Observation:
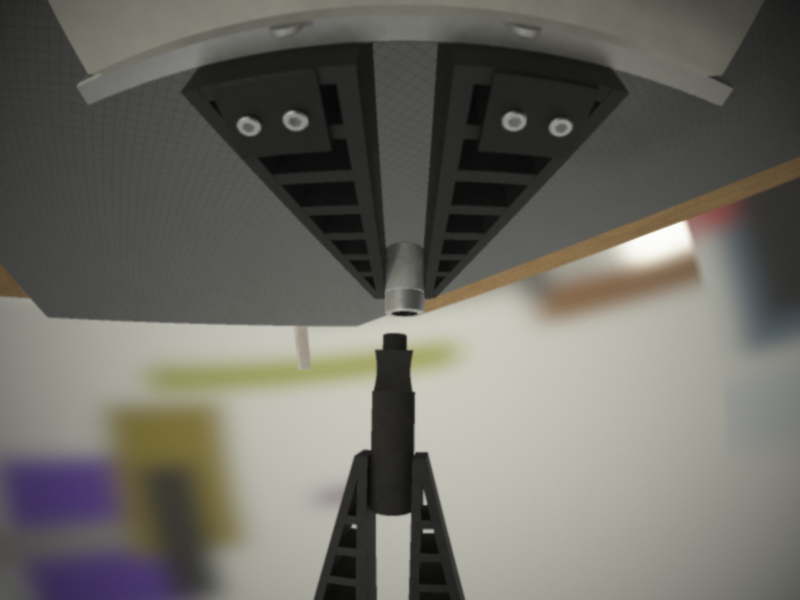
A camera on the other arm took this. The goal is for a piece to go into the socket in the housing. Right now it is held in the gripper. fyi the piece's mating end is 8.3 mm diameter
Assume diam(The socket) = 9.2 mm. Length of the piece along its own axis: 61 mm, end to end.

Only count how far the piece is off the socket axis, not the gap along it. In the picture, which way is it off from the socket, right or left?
left
